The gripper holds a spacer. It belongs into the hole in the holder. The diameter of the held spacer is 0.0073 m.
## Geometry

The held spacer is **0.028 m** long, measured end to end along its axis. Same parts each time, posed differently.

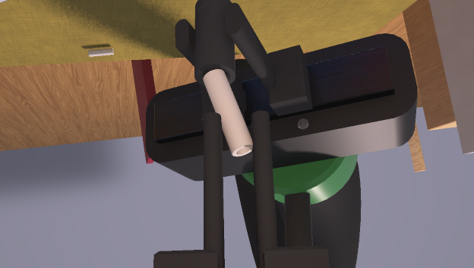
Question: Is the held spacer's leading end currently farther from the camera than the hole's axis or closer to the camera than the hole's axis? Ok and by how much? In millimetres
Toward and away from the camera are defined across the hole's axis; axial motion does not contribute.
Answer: closer, 2.1 mm
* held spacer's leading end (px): (213, 76)
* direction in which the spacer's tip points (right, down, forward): [-0.34, -0.88, 0.34]

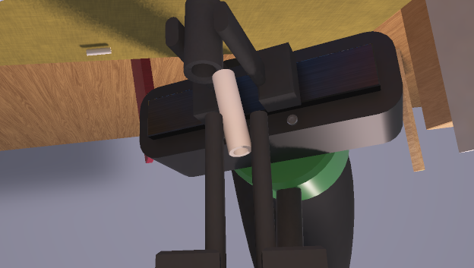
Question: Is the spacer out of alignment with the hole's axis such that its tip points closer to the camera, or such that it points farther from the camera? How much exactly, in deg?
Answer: farther, 3 degrees
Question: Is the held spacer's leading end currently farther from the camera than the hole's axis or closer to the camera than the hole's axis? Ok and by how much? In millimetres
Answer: closer, 4.9 mm
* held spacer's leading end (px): (223, 76)
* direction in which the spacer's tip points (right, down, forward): [-0.20, -0.90, 0.40]

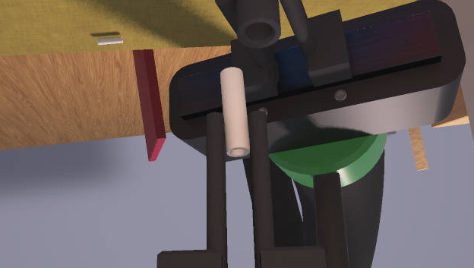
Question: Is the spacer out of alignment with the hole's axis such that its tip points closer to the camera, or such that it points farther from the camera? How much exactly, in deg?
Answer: 0 degrees
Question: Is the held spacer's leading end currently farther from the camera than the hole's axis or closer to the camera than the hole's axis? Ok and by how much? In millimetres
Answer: farther, 10.7 mm
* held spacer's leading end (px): (231, 74)
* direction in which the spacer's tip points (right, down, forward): [-0.08, -0.93, 0.37]

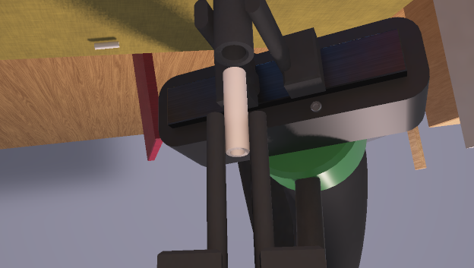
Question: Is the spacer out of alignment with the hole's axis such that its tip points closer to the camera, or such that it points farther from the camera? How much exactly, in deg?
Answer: 0 degrees
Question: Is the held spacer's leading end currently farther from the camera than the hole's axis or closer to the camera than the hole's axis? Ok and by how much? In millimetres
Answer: closer, 1.7 mm
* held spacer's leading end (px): (234, 73)
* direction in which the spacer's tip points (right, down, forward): [-0.04, -0.93, 0.36]

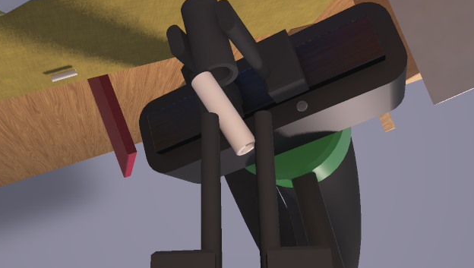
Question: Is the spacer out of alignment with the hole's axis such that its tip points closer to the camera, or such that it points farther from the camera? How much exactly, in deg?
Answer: closer, 3 degrees
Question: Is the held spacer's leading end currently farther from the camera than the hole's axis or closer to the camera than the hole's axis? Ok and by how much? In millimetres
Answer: closer, 2.4 mm
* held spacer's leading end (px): (201, 79)
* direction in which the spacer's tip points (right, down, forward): [-0.52, -0.81, 0.28]

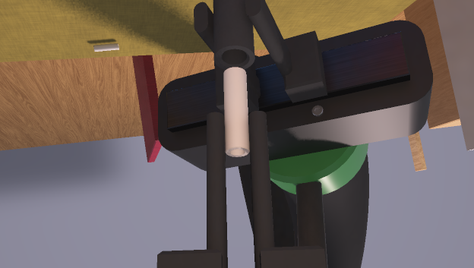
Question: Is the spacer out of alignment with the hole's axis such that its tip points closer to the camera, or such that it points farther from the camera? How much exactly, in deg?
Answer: 0 degrees
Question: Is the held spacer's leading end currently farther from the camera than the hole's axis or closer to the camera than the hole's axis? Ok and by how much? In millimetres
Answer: 0.0 mm
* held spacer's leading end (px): (234, 73)
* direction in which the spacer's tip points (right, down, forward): [-0.03, -0.93, 0.37]

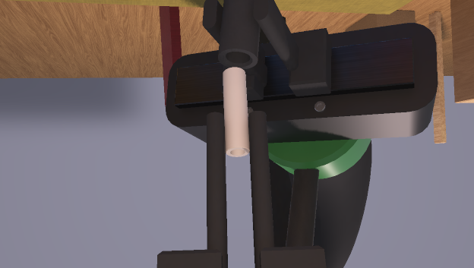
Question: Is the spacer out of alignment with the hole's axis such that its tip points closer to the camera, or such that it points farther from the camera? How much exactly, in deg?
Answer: farther, 8 degrees
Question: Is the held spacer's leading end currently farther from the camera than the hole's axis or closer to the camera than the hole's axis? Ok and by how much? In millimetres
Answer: closer, 4.0 mm
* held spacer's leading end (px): (234, 74)
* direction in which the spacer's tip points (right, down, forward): [-0.04, -0.93, 0.37]

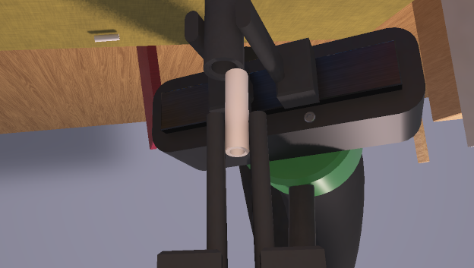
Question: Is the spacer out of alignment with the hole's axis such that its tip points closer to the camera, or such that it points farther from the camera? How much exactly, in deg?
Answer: farther, 4 degrees
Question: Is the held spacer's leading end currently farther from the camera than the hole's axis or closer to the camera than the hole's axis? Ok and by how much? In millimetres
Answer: closer, 1.0 mm
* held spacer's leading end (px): (236, 75)
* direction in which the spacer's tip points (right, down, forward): [-0.01, -0.91, 0.41]
